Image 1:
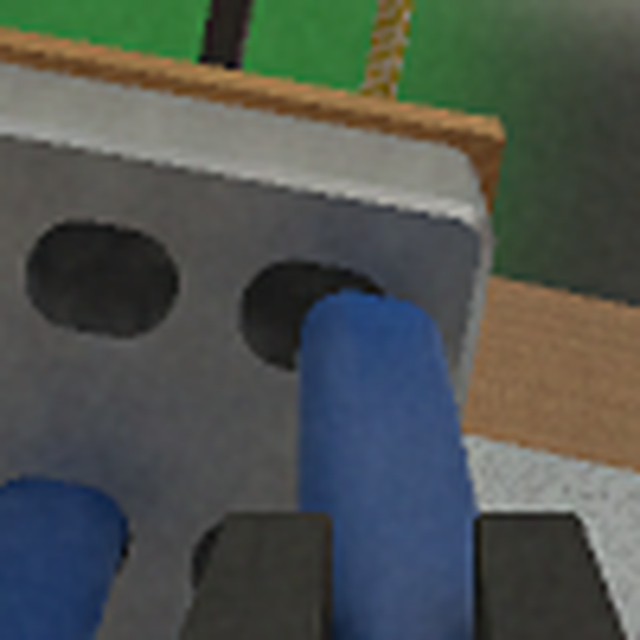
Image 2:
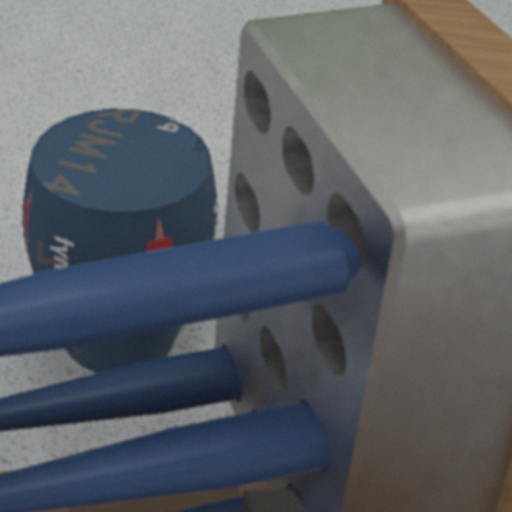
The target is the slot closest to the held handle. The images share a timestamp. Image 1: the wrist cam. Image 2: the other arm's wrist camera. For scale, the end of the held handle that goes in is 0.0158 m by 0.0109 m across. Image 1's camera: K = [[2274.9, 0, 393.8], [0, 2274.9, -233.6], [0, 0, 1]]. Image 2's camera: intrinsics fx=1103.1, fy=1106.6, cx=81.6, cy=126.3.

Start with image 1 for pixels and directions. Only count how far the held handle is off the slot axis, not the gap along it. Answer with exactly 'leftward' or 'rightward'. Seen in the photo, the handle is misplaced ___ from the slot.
rightward
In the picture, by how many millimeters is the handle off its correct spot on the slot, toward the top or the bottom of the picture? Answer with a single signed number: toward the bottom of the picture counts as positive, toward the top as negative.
+1 mm
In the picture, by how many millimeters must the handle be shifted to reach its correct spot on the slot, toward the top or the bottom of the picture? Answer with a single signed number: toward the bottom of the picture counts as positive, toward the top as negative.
-1 mm
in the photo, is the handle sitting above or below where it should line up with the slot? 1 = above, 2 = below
2
